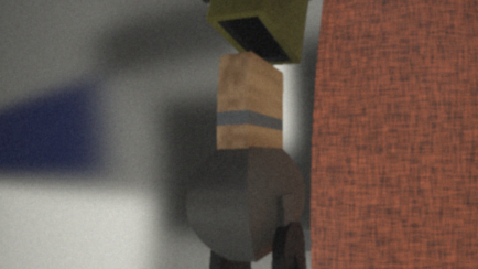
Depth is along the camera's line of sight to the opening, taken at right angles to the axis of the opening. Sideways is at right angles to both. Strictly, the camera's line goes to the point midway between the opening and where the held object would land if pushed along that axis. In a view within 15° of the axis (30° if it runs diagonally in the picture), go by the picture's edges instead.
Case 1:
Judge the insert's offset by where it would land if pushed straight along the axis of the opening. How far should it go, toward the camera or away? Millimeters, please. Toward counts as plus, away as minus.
+5 mm
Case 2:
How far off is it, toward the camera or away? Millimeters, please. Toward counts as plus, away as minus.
-5 mm
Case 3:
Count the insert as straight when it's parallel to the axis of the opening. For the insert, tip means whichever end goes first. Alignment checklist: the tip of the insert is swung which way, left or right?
left
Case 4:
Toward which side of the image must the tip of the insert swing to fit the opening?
Right
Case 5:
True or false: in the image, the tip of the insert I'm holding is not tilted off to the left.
False
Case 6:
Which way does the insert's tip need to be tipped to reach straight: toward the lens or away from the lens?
Away from the lens, by 7°.
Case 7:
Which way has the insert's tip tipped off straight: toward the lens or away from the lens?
Toward the lens, by 7°.
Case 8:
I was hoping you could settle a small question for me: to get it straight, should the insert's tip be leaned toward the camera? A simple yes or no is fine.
No
